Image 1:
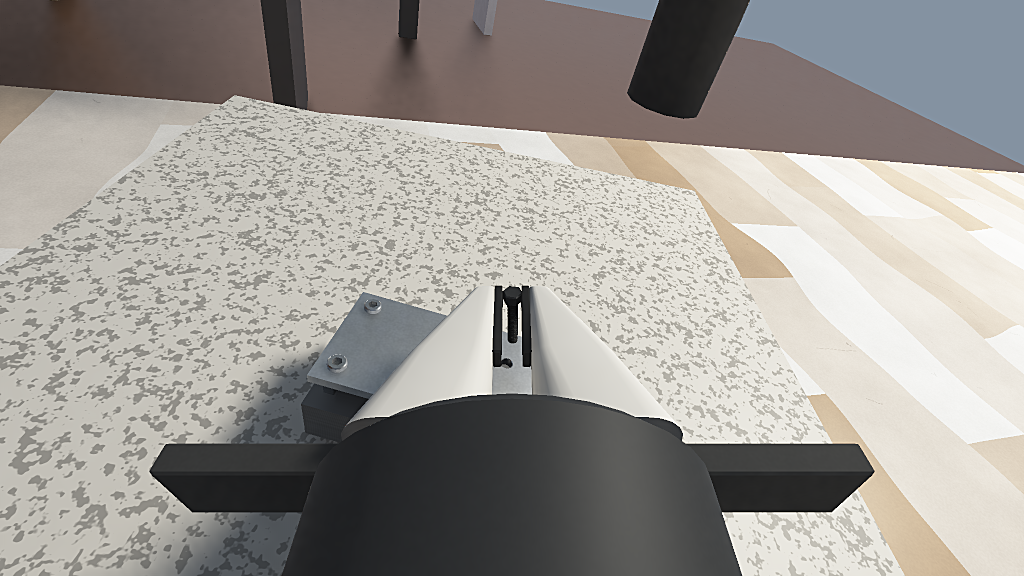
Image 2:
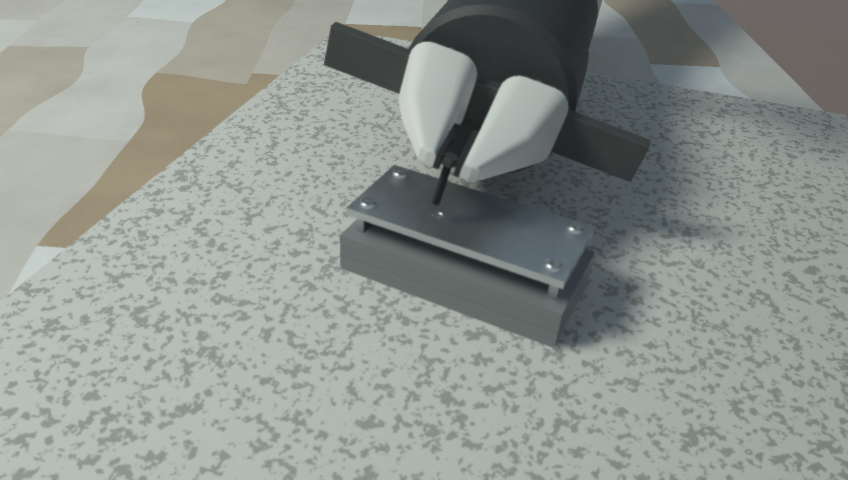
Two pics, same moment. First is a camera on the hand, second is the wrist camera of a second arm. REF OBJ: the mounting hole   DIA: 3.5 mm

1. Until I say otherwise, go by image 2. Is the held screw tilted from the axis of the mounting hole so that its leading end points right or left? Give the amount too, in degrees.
left, 11.7°
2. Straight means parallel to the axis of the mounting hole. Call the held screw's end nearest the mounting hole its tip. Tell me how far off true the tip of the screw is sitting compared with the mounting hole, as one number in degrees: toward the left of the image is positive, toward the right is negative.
11.7°
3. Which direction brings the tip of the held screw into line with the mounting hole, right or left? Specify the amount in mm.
right, 1.0 mm
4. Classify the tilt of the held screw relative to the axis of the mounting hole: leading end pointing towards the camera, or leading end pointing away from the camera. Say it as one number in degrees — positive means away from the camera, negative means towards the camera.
2.1
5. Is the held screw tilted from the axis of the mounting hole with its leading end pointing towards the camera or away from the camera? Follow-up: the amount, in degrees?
away, 2.1°
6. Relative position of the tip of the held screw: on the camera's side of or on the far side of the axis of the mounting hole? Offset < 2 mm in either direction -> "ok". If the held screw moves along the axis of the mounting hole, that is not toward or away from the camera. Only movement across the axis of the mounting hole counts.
camera's side
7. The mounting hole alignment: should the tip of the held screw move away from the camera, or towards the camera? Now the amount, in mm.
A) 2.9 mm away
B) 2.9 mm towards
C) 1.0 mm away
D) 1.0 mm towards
A
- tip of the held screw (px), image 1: (512, 340)
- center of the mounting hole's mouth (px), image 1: (506, 363)
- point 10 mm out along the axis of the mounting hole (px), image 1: (513, 340)
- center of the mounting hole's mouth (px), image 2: (437, 215)
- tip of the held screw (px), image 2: (435, 203)
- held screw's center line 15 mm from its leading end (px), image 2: (447, 166)
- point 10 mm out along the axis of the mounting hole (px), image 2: (439, 190)
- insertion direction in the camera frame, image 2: [-0.05, 0.80, 0.59]
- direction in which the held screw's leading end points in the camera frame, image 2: [-0.25, 0.75, 0.61]
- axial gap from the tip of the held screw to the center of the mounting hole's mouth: 6.9 mm
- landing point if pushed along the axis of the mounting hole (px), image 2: (434, 220)
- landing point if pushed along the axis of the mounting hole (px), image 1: (507, 355)
